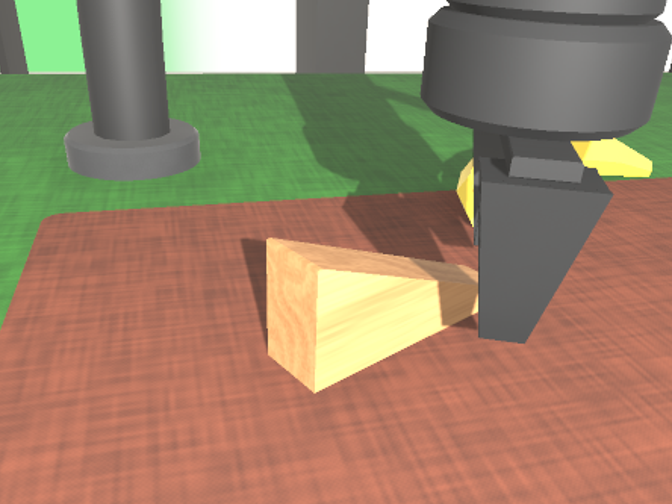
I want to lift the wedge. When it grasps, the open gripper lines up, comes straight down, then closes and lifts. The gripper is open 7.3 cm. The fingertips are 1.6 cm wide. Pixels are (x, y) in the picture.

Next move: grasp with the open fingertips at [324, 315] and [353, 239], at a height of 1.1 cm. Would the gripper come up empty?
Yes
